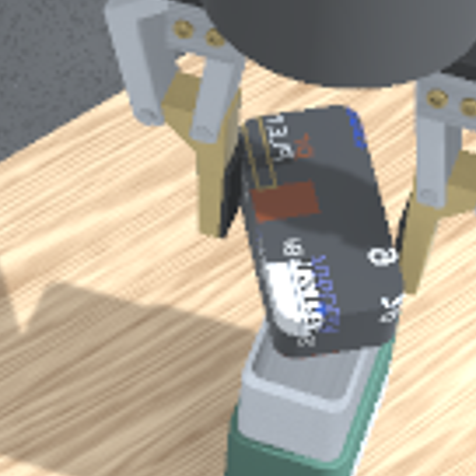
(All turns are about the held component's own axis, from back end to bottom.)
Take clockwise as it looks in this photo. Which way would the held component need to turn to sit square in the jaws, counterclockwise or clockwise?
clockwise
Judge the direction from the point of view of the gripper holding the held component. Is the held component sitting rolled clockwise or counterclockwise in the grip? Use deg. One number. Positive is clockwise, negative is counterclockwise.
-30
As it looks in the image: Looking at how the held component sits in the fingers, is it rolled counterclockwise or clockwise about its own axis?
counterclockwise
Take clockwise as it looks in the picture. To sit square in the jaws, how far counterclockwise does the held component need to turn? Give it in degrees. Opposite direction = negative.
-30
